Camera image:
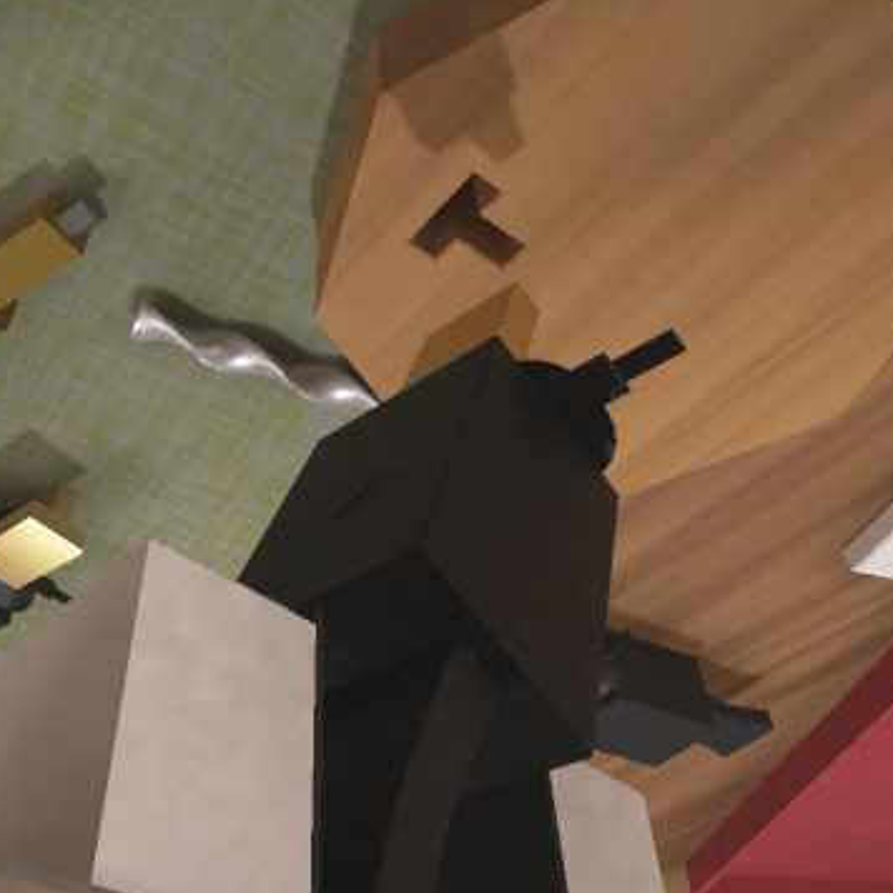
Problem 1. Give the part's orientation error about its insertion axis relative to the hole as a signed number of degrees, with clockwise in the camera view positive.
11.4°
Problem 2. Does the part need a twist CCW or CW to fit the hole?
It needs an 11.4° twist CCW.
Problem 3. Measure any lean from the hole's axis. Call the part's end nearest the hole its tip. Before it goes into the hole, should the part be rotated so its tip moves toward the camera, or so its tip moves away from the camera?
It should be rotated so its tip moves toward the camera.
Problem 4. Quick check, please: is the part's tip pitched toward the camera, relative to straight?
No
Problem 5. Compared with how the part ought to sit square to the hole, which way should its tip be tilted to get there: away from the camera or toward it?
Toward it
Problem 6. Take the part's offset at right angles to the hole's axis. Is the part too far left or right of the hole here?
right
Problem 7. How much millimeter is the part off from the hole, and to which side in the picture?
0.8 mm to the right
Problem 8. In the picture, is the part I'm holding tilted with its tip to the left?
No
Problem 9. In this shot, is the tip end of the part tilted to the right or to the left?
It's tilted to the right.
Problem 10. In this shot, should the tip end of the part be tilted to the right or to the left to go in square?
It should be tilted to the left.
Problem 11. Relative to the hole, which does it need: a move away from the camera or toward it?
away
